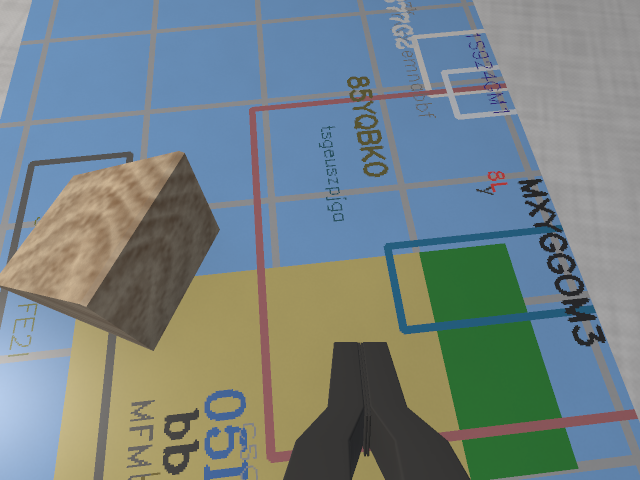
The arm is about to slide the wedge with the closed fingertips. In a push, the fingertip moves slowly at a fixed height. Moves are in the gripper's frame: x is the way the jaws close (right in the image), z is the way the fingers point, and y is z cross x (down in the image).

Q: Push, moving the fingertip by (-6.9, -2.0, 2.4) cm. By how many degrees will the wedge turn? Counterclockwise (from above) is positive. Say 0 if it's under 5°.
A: 0
